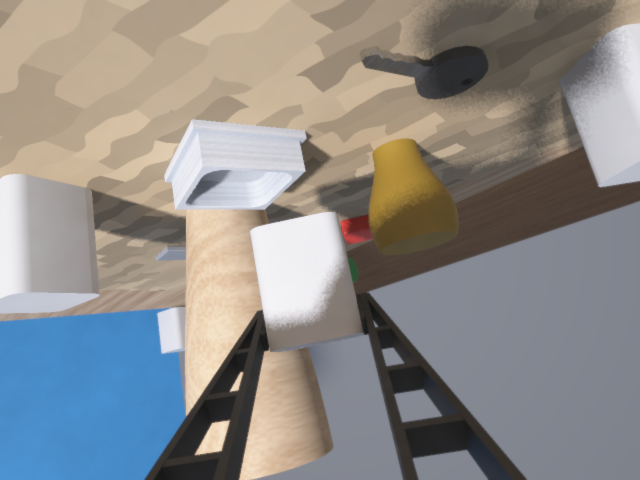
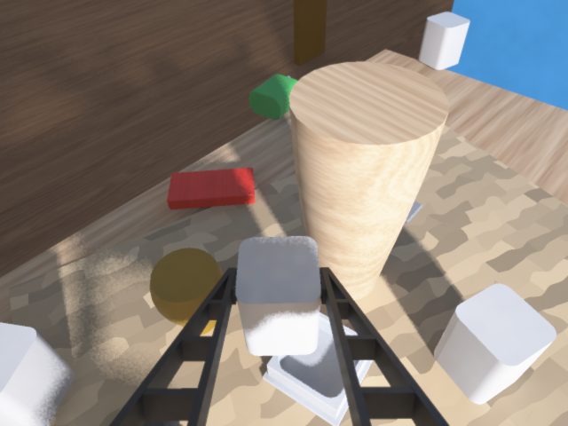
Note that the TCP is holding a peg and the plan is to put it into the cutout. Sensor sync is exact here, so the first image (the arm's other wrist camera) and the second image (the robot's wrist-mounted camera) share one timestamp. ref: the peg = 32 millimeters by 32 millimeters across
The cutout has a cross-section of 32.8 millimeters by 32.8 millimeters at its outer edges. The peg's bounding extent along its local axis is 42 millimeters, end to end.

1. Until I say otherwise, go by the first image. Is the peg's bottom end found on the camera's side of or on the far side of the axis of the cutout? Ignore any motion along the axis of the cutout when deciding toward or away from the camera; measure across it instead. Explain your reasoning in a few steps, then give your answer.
The first image: leading end at (297, 231), cutout at (238, 190)
The second image: leading end at (281, 322), cutout at (321, 353)
Let g be the gap along the axis, d the offset away from the first image's camera, and s the offset to the right in the first image
s ≈ 19.3 mm
In the first image it looks 18.1 mm out along the axis: 0.93 g + 0.38 d - 0.02 s = 18.1
In the second image it looks 11.7 mm out along the axis: 0.43 g + 0.9 d - 0.02 s = 11.7
Solving: g = 17.9 mm, d = 4.9 mm
Final answer: far side
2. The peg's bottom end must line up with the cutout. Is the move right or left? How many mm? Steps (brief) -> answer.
Leading end at (297, 231), cutout at (238, 190)
Gap along the axis ≈ 18.0 mm
Pushed straight in, it lands at (289, 187)
Its miss has a component of 50.7 px right
Scale that way ≈ 2.63 px/mm
Offset = 50.7 / 2.63 = 19.3 mm
Final answer: 19.3 mm left
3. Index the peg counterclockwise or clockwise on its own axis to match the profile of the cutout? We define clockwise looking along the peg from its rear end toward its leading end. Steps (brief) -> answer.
Across its leading end, its midline runs from (256, 239) to (338, 222)
Matched to the cutout, that would run from (258, 232) to (332, 230)
So it's rolled about 34° counterclockwise
Final answer: clockwise
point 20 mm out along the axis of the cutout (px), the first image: (246, 241)
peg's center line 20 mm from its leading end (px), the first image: (307, 282)
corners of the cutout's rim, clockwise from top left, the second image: (309, 311), (367, 343), (334, 402), (274, 363)
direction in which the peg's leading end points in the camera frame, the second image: [0.03, 0.69, 0.72]
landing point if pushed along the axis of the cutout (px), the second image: (283, 340)
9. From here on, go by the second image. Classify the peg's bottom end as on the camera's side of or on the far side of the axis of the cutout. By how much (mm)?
6.4 mm to the far side
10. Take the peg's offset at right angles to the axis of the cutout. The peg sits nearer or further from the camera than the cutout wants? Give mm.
Further, 6.4 mm.
